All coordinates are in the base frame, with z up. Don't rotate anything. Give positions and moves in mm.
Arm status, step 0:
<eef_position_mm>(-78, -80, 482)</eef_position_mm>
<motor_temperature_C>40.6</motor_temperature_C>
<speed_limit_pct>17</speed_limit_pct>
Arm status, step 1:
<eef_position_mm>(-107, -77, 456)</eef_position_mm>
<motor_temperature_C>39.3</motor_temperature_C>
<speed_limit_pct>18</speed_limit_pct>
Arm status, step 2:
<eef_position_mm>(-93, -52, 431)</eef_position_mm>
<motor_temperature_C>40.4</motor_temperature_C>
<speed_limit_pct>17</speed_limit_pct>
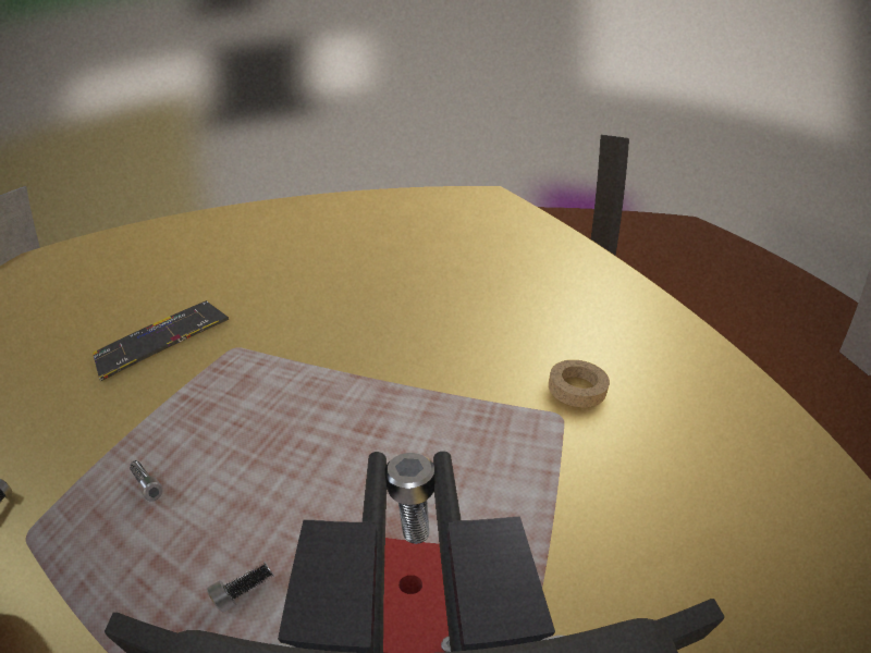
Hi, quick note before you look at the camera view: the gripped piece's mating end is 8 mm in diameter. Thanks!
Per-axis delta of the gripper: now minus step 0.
(-15, 28, -51)
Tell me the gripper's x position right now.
-93
